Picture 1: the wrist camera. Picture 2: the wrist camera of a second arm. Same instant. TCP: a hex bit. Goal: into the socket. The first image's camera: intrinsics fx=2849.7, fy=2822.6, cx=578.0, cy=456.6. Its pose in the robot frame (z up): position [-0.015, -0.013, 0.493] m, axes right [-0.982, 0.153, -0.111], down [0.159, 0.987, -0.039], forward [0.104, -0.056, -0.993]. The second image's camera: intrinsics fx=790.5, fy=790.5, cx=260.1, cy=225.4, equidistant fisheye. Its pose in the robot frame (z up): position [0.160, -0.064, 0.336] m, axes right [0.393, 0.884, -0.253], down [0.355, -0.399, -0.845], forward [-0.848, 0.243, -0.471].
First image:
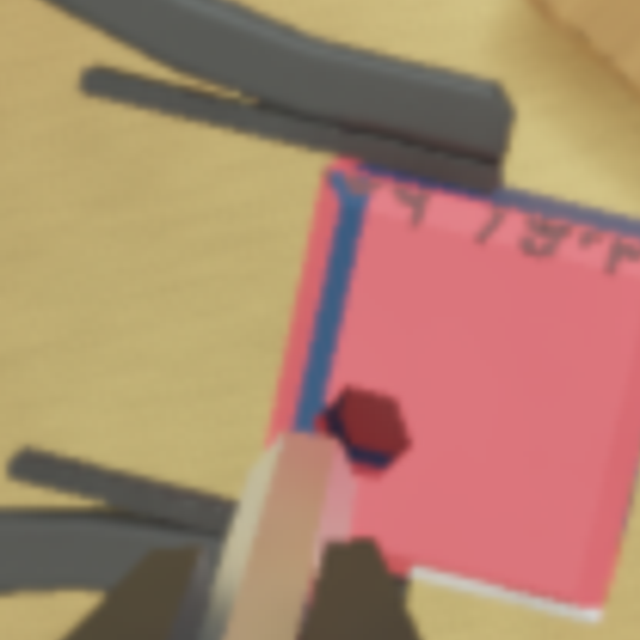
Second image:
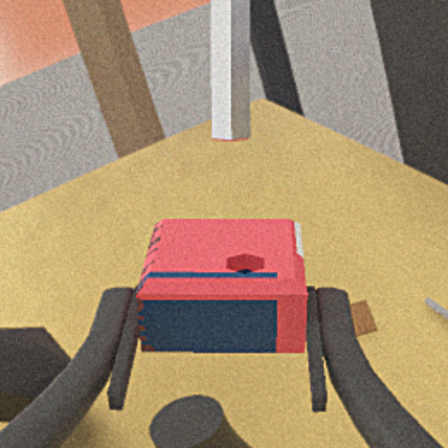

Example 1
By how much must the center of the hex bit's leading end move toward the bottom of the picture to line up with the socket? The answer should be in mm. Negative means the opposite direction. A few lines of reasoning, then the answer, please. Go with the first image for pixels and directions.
Tip at (304, 477), socket at (362, 432)
Gap along the axis ≈ 26.4 mm
Pushed straight in, it lands at (369, 406)
Its miss has a component of 26.7 px toward the top of the picture
Scale that way ≈ 11.48 px/mm
Offset = 26.7 / 11.48 = 2.3 mm
=> 2.3
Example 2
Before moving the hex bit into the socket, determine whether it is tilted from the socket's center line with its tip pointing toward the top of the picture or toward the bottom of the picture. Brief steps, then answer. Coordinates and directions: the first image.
Tip at (304, 477)
30 mm back along its center line: (275, 596)
If it were straight, that would be at (208, 581)
The difference has a component of 14.5 px toward the bottom of the picture
At about 14.68 px/mm, that's 14.5 / 14.68 = 1.0 mm
Its back end leans asin(1.0 / 30) = 2° that way, so its tip points toward the top of the picture
=> Up
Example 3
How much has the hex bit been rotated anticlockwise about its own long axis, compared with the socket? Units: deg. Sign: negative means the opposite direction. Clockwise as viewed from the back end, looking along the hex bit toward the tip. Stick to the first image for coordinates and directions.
3
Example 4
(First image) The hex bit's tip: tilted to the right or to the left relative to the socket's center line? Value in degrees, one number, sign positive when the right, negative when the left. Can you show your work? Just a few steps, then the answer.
Tip at (304, 477)
30 mm back along its center line: (275, 596)
If it were straight, that would be at (208, 581)
The difference has a component of 65.4 px to the right
At about 15.06 px/mm, that's 65.4 / 15.06 = 4.3 mm
Its back end leans asin(4.3 / 30) = 8° that way, so its tip points to the left
=> -8
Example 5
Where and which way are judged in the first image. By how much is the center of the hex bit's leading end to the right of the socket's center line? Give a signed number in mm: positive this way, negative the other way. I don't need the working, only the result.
0.6
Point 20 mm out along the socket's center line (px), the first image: (314, 487)
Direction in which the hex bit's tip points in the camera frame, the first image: [-0.03, -0.26, 0.97]
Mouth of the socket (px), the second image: (245, 263)
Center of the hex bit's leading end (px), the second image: (231, 138)
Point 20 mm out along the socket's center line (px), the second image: (244, 170)
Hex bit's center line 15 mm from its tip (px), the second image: (230, 57)
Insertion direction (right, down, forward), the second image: [0.00, 0.90, 0.43]
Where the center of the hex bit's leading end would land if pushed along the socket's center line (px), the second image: (233, 263)
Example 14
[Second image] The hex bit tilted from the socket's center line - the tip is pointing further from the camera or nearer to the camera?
Nearer
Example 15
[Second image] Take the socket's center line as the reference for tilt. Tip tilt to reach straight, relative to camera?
9° away from the camera.
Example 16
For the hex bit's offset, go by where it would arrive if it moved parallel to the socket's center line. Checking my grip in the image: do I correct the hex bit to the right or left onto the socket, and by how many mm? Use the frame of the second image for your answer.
Right, 2.4 mm
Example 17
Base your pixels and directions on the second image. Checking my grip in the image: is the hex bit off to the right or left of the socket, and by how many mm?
Left, 2.4 mm
